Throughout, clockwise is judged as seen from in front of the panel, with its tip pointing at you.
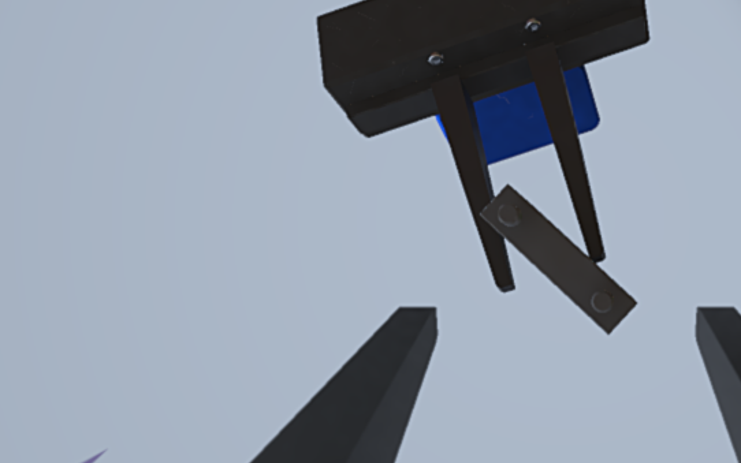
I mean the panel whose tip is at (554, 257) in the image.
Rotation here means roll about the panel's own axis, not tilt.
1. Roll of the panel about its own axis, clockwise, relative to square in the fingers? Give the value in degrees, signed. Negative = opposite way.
-29
